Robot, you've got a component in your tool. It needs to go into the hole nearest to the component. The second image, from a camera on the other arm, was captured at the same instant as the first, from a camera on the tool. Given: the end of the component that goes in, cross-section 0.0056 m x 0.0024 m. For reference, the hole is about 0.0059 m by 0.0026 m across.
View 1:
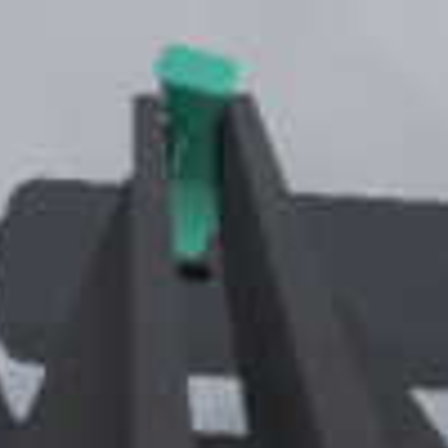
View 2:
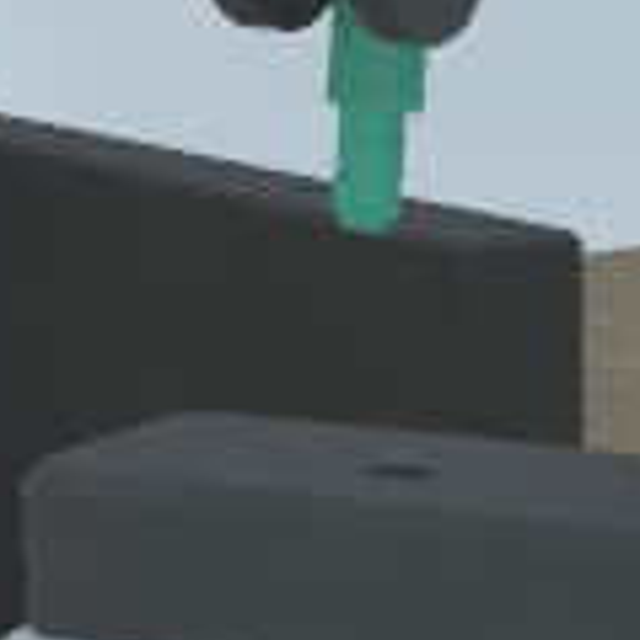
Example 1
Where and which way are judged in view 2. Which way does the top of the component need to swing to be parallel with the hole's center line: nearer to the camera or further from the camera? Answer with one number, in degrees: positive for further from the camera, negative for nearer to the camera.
-1
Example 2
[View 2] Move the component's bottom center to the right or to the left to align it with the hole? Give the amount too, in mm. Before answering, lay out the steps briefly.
Bottom at (364, 229), hole at (400, 471)
Gap along the axis ≈ 18.9 mm
Pushed straight in, it lands at (370, 484)
Its miss has a component of 30.2 px to the left
Scale that way ≈ 13.62 px/mm
Offset = 30.2 / 13.62 = 2.2 mm
So: right, 2.2 mm
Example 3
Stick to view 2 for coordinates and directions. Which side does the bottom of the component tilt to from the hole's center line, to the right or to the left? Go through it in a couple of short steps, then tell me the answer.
Bottom at (364, 229)
10 mm back along its center line: (375, 91)
If it were straight, that would be at (360, 91)
The difference has a component of 14.3 px to the right
At about 14.06 px/mm, that's 14.3 / 14.06 = 1.0 mm
Its top leans asin(1.0 / 10) = 6° that way, so its bottom points to the left
So: left
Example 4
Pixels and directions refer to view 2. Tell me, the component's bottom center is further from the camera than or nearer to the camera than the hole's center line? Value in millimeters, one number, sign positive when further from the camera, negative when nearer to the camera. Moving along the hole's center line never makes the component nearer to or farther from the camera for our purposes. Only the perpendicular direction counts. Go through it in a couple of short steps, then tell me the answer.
View 2: bottom at (364, 229), hole at (400, 471)
View 1: bottom at (184, 249), hole at (192, 272)
Let g be the gap along the axis, d the offset away from view 2's camera, and s the offset to the right in view 2
s ≈ -2.2 mm
In view 2 it looks 17.6 mm out along the axis: 0.98 g + 0.22 d = 17.6
In view 1 it looks 3.1 mm out along the axis: 0.39 g + 0.87 d + 0.31 s = 3.1
Solving: g = 18.9 mm, d = -4.1 mm
So: -4.1
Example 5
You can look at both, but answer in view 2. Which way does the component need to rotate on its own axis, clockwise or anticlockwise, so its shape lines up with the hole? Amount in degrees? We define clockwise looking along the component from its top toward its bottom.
Can't tell exactly from this view: somewhere between 9 deg clockwise and 21 deg anticlockwise. A closer look or another angle would help.
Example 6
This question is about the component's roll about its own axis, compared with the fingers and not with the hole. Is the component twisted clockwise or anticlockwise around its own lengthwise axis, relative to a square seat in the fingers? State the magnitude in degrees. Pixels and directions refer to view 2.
Can't tell exactly from this view: somewhere between 25 deg clockwise and 5 deg anticlockwise. I'd look again from closer, or from another side.
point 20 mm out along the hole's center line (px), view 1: (185, 213)
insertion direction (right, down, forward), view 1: [0.01, 0.53, 0.85]
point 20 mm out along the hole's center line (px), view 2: (394, 205)
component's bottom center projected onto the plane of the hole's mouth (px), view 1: (190, 303)
